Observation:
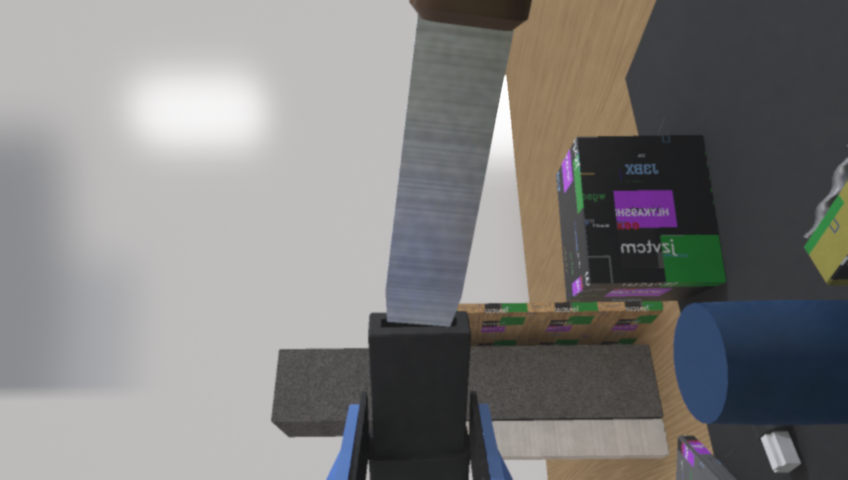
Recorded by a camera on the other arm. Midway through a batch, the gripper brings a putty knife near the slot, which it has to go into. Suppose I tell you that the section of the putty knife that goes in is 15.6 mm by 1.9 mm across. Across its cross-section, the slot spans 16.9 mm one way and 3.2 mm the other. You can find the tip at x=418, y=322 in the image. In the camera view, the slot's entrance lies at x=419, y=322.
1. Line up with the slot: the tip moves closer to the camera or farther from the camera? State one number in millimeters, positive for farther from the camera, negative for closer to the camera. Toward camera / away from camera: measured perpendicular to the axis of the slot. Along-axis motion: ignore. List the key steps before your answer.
Tip at x=418, y=322, slot at x=419, y=322
Gap along the axis ≈ 3.6 mm
Pushed straight in, it lands at x=418, y=336
Its miss has a component of 13.8 px closer to the camera
Scale that way ≈ 2.89 px/mm
Offset = 13.8 / 2.89 = 4.8 mm
Answer: 4.8
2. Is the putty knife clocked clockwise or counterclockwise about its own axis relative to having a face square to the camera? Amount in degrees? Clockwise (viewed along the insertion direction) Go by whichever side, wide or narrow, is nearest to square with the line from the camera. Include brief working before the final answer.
Across its tip, its midline runs from x=387, y=320 to x=449, y=325
Square to the camera, that would run from x=387, y=317 to x=449, y=327
So it's rolled about 7° counterclockwise
Answer: 7 degrees counterclockwise
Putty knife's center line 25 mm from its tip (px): x=434, y=218
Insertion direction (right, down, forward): [0.00, 0.87, 0.50]
